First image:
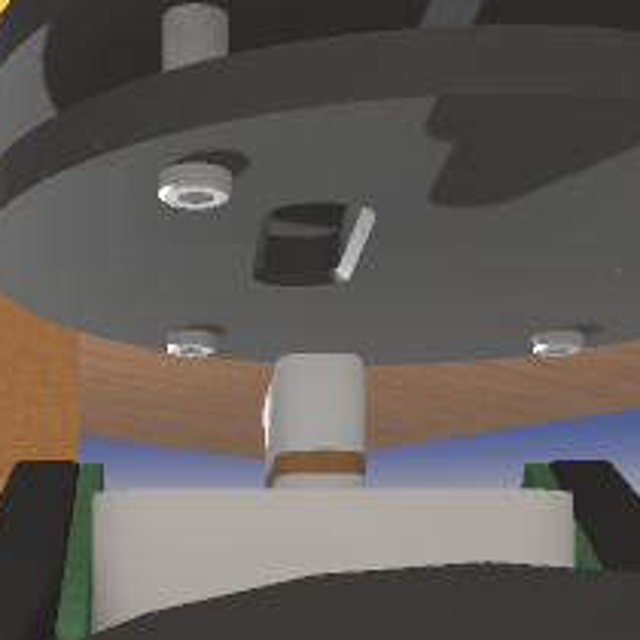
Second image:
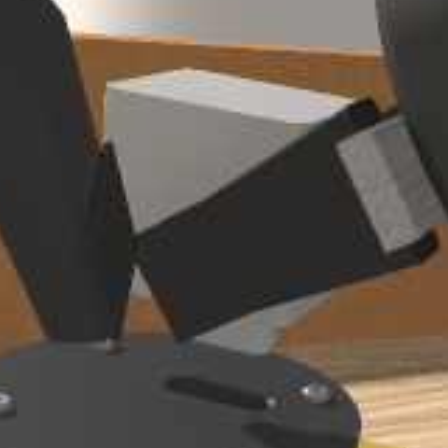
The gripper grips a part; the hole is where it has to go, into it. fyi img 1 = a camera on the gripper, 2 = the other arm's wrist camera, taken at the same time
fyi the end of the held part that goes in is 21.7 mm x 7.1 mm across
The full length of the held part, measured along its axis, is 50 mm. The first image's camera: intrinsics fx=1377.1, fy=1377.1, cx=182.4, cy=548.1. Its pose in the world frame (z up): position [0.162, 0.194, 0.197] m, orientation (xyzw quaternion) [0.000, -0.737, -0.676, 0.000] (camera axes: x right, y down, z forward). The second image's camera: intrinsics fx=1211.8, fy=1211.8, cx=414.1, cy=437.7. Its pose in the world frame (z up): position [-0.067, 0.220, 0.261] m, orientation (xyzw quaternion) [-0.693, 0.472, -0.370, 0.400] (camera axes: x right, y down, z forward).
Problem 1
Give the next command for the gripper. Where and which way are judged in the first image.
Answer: It's lined up and straight, so slide it straight in.
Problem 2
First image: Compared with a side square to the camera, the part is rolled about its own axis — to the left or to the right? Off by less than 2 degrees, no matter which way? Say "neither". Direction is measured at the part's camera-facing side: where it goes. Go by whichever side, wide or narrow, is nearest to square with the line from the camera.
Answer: Right
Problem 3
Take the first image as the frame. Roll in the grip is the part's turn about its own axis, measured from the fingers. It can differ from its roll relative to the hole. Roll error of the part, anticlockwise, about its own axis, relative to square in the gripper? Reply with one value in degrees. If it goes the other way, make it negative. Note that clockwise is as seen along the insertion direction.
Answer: 0
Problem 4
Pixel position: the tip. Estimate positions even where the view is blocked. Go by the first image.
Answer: (310, 379)
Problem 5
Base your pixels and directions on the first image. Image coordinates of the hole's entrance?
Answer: (309, 248)
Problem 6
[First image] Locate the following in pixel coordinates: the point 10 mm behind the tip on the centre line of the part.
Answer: (311, 492)
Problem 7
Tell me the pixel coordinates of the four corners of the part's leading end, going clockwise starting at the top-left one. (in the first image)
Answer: (280, 352), (364, 352), (336, 402), (264, 402)
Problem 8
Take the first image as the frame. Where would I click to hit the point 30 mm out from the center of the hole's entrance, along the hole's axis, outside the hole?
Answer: (312, 587)
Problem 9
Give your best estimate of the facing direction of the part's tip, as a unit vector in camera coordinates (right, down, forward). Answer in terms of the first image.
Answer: [0.00, -1.00, 0.09]
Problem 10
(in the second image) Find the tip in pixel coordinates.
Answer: (222, 340)
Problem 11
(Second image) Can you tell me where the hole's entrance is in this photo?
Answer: (218, 393)
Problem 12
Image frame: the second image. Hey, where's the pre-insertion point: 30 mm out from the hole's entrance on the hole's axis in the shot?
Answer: (229, 254)
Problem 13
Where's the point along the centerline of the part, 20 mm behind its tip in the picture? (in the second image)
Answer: (229, 246)
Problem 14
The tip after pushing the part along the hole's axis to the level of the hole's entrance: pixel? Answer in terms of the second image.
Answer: (218, 393)
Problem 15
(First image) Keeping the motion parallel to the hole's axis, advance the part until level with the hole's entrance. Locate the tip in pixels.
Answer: (309, 248)
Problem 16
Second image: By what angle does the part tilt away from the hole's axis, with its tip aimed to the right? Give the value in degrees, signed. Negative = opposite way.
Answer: 0
